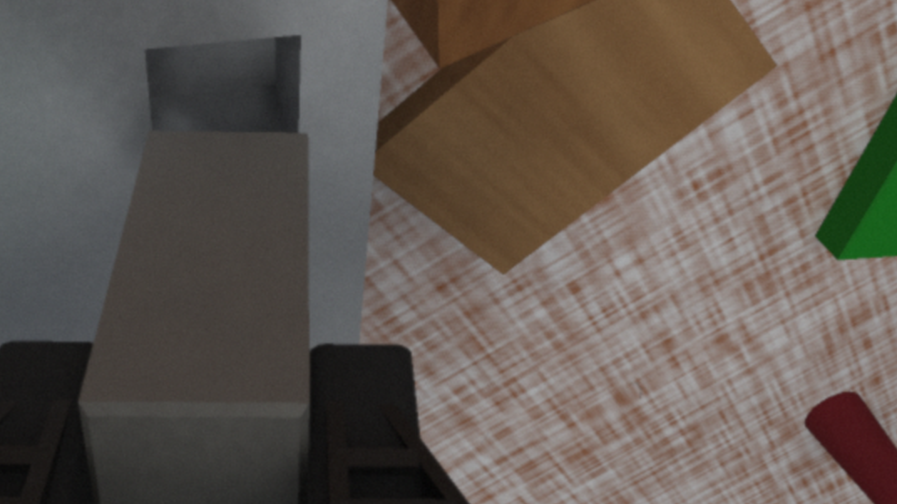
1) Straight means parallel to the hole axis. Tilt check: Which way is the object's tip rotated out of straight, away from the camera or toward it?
The tip is rotated 5° away from the camera.

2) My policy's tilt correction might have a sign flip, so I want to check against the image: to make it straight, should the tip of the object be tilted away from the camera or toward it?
The tip should be tilted toward the camera.

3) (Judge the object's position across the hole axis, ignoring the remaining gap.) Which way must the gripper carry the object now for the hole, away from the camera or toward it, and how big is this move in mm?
Toward the camera, 6.1 mm.

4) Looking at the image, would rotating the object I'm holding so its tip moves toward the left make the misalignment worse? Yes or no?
No

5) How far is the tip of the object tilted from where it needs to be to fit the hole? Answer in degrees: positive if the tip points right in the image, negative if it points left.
+11°

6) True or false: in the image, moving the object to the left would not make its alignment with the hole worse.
False

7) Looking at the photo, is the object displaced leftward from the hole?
Yes
